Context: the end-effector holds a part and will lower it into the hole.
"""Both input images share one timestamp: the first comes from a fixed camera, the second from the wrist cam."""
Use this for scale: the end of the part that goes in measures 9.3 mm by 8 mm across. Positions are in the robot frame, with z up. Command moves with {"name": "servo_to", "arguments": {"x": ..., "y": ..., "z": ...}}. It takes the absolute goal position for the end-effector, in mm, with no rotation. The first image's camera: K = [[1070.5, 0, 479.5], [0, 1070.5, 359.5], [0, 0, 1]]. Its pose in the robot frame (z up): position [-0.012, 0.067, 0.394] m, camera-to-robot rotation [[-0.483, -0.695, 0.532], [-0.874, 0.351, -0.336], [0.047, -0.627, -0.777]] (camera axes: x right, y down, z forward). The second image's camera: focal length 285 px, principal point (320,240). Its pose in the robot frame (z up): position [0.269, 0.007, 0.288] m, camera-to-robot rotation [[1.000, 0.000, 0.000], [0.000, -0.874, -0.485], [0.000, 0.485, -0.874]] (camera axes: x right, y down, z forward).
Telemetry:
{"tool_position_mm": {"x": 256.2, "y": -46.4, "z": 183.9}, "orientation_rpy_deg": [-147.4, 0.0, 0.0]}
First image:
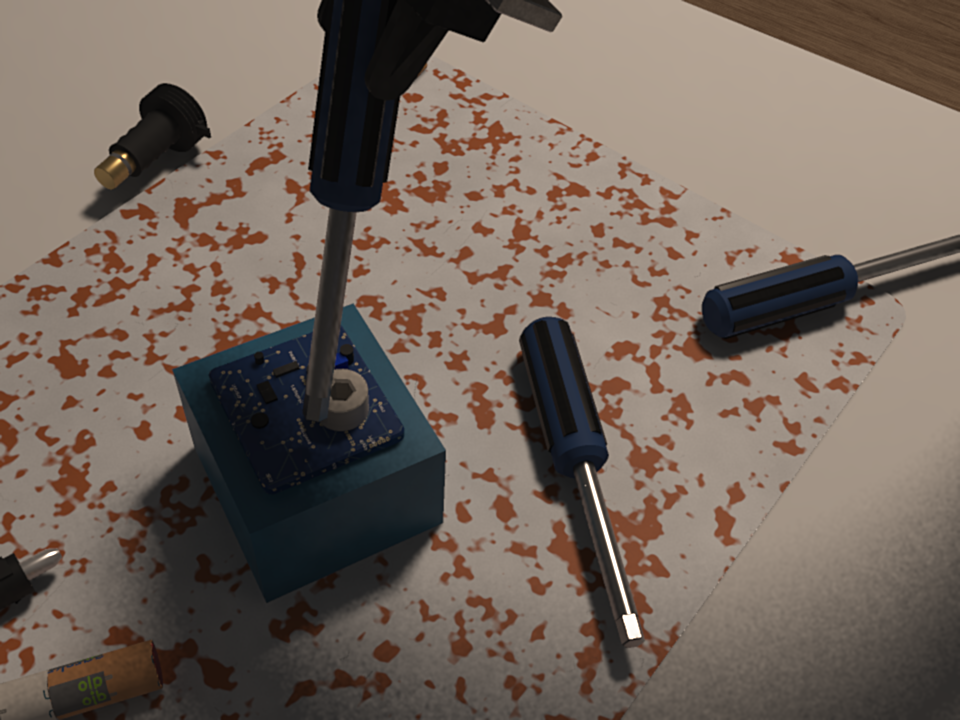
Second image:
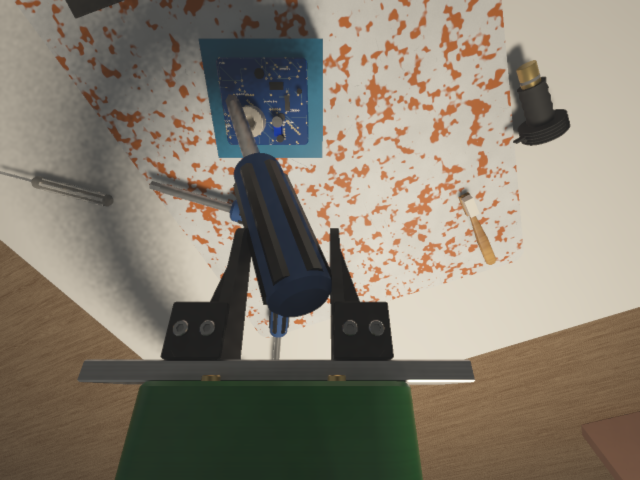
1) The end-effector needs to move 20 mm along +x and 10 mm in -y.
{"name": "servo_to", "arguments": {"x": 276.2, "y": -56.4, "z": 183.9}}

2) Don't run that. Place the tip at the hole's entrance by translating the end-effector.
{"name": "servo_to", "arguments": {"x": 264.8, "y": -60.4, "z": 181.7}}
